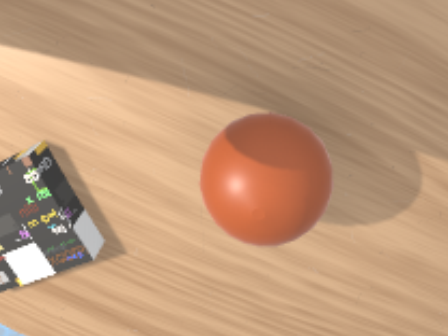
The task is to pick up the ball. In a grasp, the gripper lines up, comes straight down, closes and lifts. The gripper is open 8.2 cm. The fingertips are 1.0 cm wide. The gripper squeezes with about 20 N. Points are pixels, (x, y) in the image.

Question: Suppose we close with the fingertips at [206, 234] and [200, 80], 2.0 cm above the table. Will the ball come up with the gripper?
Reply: No
